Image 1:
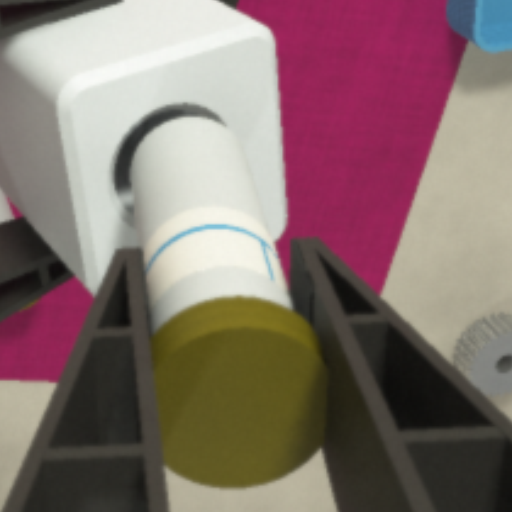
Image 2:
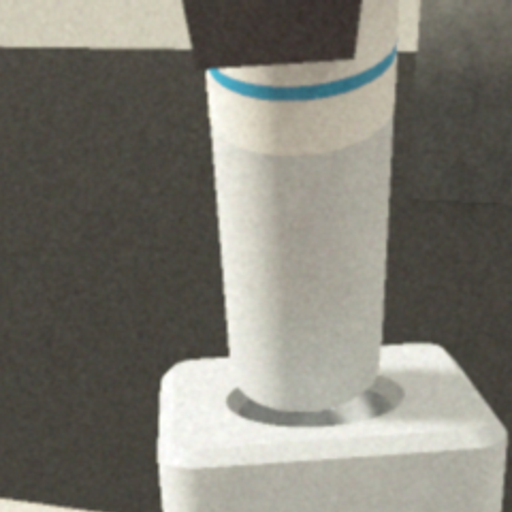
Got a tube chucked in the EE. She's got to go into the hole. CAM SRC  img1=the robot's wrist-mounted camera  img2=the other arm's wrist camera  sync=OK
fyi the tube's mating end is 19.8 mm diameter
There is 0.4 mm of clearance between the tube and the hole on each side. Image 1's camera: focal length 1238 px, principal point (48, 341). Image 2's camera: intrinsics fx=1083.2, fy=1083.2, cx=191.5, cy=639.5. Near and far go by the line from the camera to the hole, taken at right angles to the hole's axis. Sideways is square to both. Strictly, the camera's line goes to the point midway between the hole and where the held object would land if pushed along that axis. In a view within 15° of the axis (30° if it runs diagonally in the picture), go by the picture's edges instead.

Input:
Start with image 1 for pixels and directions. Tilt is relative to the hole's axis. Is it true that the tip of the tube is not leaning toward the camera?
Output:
Yes
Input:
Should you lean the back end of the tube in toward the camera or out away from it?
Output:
away
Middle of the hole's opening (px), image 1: (172, 170)
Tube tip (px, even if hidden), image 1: (188, 169)
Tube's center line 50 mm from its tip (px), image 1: (219, 319)
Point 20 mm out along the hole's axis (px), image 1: (226, 215)
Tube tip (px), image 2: (305, 368)
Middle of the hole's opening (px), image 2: (314, 396)
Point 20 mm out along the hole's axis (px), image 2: (312, 241)
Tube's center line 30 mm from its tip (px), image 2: (302, 155)
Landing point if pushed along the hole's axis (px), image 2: (305, 393)
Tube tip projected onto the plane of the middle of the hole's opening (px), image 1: (179, 162)
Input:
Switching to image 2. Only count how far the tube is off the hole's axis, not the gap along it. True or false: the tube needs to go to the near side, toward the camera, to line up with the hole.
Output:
True
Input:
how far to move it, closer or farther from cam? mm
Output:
closer, 1.4 mm
